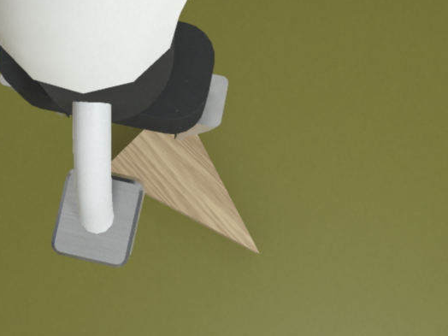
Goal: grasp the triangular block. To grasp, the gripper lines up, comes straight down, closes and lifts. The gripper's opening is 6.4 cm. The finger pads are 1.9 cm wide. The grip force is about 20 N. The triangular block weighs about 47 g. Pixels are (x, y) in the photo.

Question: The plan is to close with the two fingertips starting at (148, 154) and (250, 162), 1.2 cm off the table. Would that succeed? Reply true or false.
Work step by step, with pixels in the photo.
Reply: Way in: a finger hits the triangular block at (145, 167).
Answer: false
